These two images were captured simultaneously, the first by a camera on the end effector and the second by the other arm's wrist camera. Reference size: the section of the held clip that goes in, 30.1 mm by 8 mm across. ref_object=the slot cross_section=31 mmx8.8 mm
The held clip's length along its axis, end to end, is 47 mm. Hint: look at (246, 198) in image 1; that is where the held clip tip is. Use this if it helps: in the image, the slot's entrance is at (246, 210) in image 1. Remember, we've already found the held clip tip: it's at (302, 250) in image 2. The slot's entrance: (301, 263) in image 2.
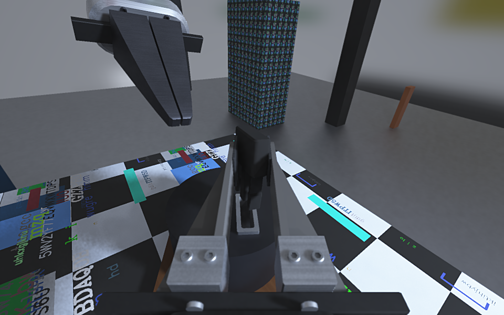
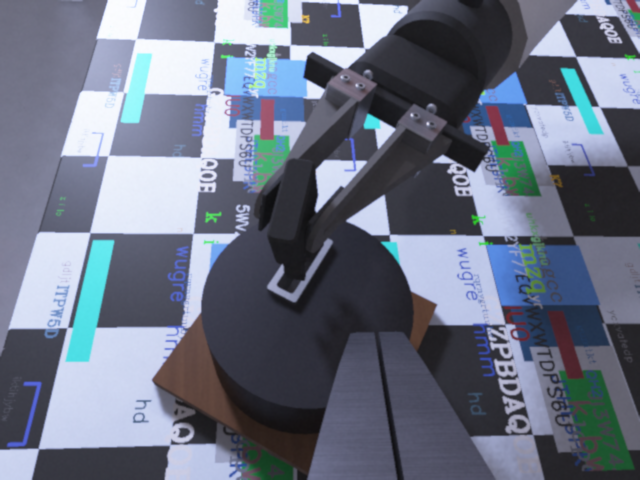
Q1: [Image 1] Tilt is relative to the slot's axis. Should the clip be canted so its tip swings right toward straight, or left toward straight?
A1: Right

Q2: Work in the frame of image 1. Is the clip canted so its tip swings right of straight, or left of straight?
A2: Left

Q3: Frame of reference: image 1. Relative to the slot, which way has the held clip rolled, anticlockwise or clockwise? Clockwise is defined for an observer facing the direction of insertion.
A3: anticlockwise

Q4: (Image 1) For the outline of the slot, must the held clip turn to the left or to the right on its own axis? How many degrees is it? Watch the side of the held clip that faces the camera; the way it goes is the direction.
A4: 16° left

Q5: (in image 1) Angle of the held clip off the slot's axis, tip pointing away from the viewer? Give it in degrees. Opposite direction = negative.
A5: -11

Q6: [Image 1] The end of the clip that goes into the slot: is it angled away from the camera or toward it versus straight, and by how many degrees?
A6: Toward the camera, 11°

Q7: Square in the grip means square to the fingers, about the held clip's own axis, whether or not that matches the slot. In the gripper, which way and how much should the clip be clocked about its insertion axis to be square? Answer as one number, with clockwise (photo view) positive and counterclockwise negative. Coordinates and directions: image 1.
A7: 22°

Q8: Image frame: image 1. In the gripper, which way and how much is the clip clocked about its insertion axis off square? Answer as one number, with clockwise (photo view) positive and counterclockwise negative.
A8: -22°

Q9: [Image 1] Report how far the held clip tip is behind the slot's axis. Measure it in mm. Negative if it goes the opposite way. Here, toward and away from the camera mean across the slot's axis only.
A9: 0.1
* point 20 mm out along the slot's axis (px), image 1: (247, 189)
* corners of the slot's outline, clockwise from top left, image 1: (239, 196), (250, 195), (254, 227), (241, 228)
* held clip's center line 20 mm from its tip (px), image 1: (248, 171)
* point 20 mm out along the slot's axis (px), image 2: (303, 240)
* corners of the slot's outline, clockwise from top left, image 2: (308, 234), (325, 243), (292, 294), (275, 285)
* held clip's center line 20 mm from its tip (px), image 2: (298, 231)
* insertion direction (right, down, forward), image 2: [-0.08, 0.54, 0.84]
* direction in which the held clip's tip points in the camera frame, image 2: [0.05, 0.42, 0.91]
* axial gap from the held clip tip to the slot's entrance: 11.8 mm
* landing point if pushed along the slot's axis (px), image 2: (301, 264)
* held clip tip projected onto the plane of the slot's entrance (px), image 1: (246, 210)
